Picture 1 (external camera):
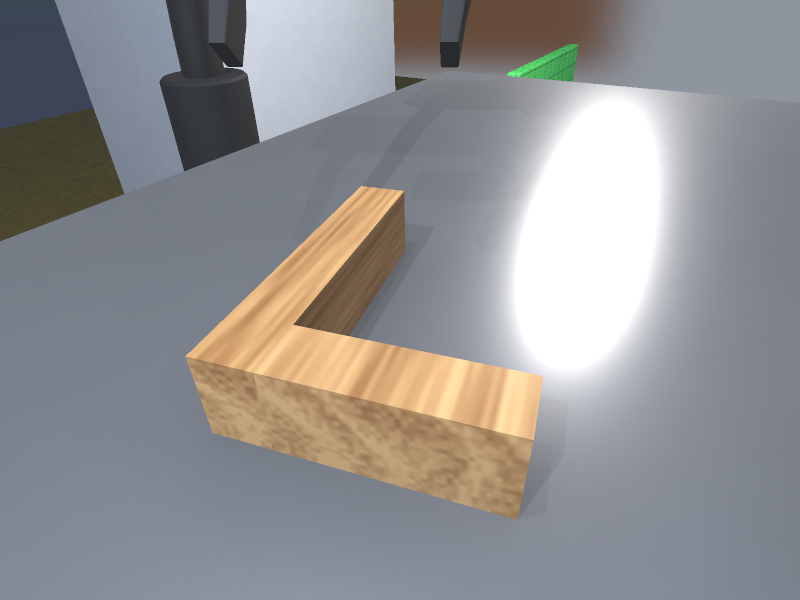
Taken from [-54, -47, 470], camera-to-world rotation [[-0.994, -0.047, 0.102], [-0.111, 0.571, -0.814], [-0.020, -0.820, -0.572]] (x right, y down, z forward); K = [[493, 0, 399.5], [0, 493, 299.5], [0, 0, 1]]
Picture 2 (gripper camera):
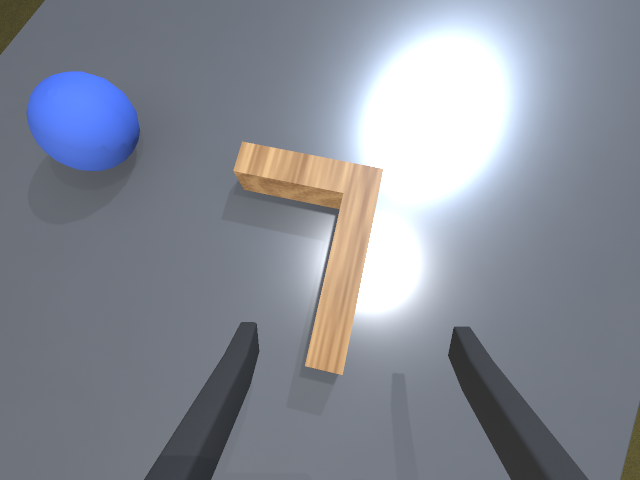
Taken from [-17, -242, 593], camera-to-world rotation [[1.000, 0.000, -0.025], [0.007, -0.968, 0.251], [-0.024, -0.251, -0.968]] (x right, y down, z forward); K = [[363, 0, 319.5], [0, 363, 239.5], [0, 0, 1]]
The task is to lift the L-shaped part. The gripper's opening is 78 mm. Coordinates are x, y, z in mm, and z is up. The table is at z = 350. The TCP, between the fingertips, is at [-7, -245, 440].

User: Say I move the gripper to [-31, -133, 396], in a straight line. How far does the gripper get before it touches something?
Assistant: All the way
